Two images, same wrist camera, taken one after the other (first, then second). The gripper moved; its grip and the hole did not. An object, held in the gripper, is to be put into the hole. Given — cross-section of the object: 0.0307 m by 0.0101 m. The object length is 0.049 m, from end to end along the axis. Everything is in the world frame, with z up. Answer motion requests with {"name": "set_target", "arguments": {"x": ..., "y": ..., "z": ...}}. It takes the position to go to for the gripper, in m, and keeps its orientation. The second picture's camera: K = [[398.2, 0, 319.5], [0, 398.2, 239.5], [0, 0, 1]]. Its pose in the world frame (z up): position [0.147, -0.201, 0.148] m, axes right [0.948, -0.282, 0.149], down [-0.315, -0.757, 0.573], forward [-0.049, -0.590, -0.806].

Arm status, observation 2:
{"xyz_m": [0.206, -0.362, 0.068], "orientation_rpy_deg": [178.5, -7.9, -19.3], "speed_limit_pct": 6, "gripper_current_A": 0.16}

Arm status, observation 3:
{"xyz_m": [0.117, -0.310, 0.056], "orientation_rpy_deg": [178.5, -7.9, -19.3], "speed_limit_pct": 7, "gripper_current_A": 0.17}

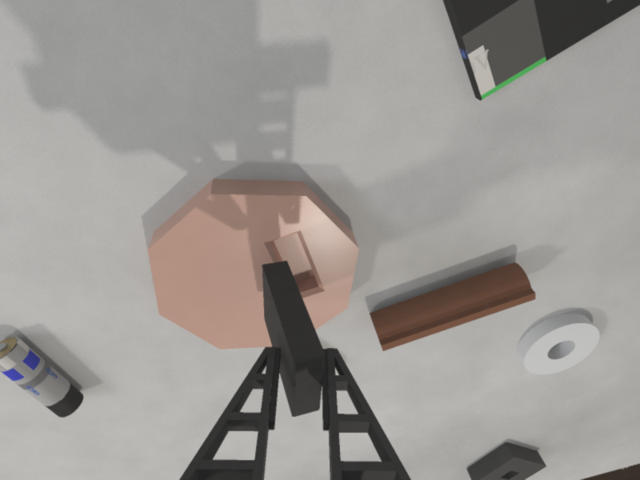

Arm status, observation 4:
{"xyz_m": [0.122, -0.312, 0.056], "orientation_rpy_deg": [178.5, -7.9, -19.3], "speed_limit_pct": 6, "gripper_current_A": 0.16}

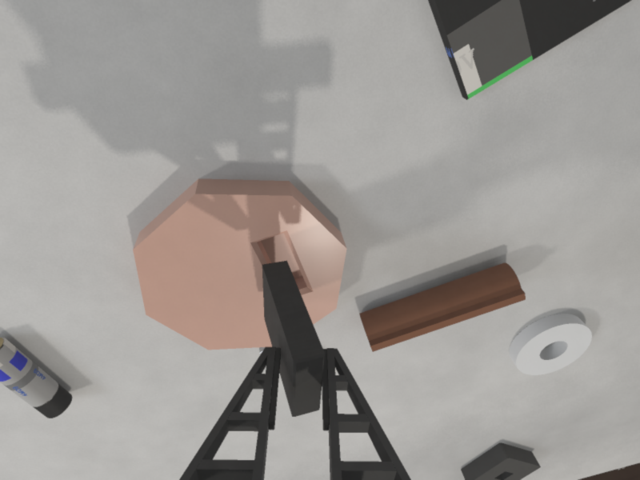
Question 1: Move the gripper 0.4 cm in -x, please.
{"name": "set_target", "arguments": {"x": 0.118, "y": -0.312, "z": 0.056}}
